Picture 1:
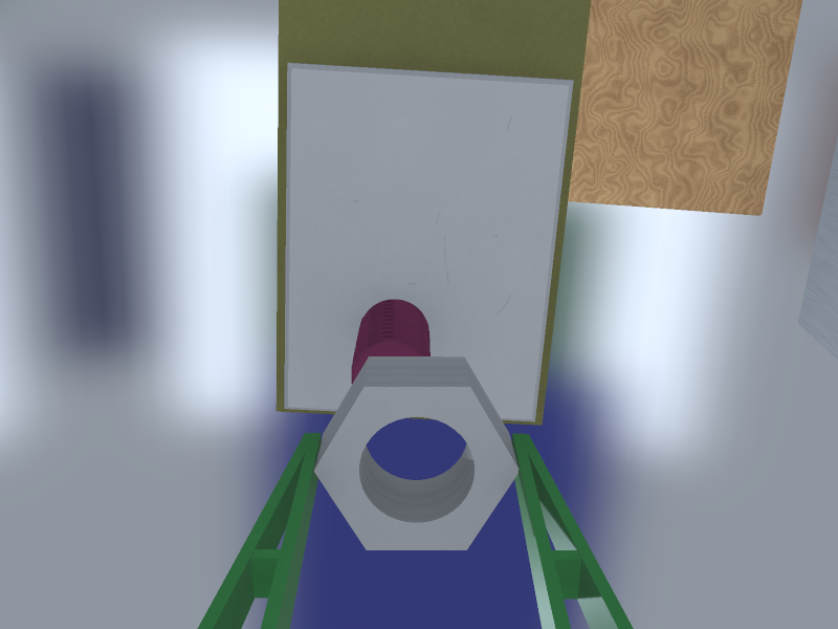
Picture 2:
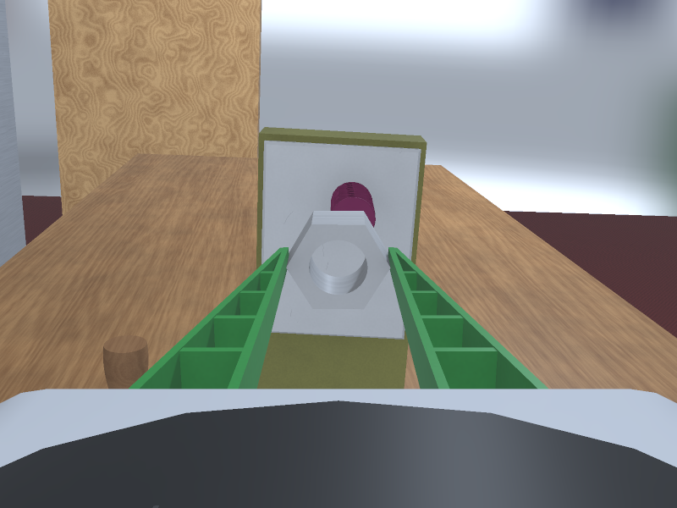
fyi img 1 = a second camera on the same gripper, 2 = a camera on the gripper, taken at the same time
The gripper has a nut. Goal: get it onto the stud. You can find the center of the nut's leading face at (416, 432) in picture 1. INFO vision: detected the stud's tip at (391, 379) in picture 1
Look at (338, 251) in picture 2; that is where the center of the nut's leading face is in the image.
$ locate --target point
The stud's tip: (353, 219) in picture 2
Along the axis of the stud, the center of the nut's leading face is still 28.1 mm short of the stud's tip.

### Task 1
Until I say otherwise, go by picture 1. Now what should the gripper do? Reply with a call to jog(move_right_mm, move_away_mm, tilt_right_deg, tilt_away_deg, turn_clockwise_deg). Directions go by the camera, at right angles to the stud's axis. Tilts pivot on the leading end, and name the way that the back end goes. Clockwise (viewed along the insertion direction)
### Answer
jog(-4.7, 2.9, 0, 3, 0)
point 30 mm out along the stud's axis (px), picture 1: (385, 453)
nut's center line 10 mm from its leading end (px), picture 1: (416, 459)
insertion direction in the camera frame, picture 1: [0.00, -0.31, 0.95]
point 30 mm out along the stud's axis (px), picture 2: (354, 244)
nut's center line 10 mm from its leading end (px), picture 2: (338, 263)
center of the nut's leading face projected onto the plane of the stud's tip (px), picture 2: (338, 227)
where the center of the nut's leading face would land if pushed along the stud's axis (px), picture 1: (416, 366)
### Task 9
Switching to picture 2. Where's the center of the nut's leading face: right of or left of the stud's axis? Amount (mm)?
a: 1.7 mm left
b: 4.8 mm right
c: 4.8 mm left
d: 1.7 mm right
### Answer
c
